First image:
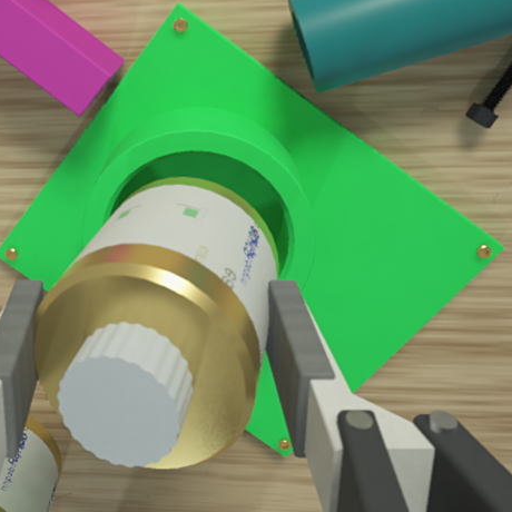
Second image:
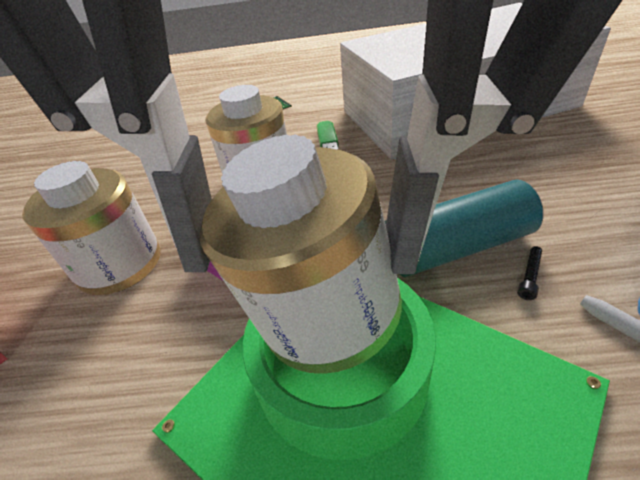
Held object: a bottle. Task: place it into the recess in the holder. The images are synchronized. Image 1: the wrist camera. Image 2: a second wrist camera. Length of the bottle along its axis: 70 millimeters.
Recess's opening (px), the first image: [196, 242]
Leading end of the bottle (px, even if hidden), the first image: [191, 256]
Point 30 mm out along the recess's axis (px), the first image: [192, 290]
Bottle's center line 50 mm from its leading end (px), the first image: [144, 354]
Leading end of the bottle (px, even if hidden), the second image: [331, 310]
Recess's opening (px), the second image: [336, 331]
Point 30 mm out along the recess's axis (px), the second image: [330, 283]
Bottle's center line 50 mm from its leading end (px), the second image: [290, 215]
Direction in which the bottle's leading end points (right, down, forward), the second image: [0.28, 0.70, 0.66]
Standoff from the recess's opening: 12.3 mm
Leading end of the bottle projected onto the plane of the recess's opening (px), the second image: [334, 328]
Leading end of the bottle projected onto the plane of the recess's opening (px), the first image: [193, 238]

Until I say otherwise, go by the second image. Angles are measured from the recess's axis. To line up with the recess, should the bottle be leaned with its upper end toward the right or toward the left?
Its upper end should be leaned toward the right.

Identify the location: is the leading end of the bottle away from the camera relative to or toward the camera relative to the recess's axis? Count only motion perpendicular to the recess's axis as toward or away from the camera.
Away

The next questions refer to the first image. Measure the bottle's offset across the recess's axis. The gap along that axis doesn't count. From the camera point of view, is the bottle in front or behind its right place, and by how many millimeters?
In front, 1.2 mm

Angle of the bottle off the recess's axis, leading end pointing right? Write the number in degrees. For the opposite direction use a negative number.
10

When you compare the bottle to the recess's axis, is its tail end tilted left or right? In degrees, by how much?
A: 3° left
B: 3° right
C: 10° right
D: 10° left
D
